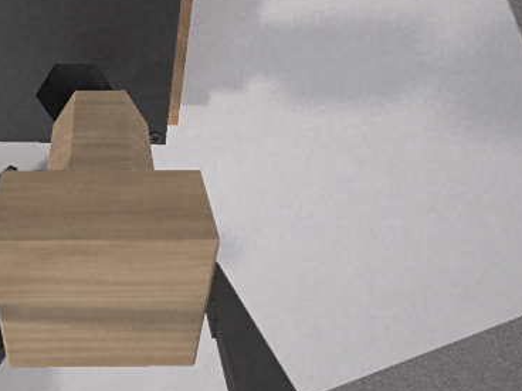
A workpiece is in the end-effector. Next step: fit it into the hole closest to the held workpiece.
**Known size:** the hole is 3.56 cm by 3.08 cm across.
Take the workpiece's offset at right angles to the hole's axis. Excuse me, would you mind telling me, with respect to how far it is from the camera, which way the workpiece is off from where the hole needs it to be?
Too near the camera

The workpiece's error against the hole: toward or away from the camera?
Toward

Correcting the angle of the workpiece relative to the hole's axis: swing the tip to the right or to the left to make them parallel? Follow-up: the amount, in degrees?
0°

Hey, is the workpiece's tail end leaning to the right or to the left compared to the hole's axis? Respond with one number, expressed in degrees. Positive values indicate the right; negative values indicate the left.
0

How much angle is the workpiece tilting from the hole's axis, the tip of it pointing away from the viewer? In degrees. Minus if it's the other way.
-4

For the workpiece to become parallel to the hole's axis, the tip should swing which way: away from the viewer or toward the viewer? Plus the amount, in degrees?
4° away
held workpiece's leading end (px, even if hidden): (100, 122)
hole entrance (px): (76, 95)
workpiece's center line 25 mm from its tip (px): (100, 168)
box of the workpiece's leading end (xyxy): [59, 91, 140, 151]
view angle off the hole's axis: 30°
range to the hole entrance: 19.4 cm
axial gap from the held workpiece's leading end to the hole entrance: 26.9 mm
